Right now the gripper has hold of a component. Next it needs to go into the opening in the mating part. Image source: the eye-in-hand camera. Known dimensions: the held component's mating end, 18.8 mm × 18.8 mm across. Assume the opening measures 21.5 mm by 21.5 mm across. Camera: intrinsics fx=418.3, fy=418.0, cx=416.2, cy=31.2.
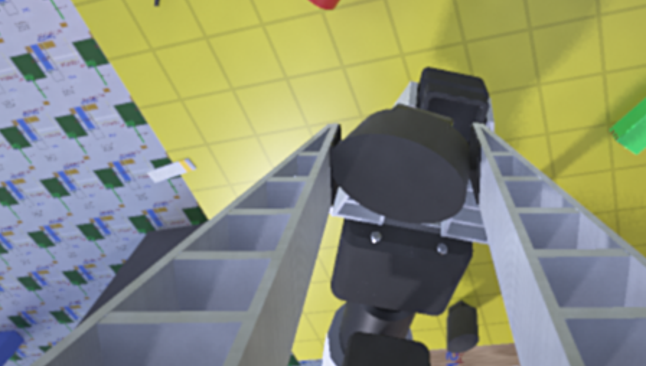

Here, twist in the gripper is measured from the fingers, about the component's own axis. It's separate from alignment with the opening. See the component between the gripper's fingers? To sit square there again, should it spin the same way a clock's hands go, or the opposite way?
It should spin the opposite way to a clock's hands, by 13°.

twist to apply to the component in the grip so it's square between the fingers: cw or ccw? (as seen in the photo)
ccw

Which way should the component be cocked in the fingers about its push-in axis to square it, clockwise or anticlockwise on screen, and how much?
anticlockwise, 13°

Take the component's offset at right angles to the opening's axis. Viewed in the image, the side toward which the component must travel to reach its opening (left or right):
Right

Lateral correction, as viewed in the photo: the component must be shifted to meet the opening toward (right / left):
Right

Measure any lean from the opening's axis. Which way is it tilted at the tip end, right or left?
right

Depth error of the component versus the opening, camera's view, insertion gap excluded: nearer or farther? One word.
nearer

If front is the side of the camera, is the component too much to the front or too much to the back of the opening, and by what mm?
Too much to the front, 15.1 mm.

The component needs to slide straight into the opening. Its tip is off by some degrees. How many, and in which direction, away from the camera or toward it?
13 degrees, away from the camera.

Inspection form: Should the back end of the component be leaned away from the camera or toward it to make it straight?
The back end should be leaned 13° away from the camera.
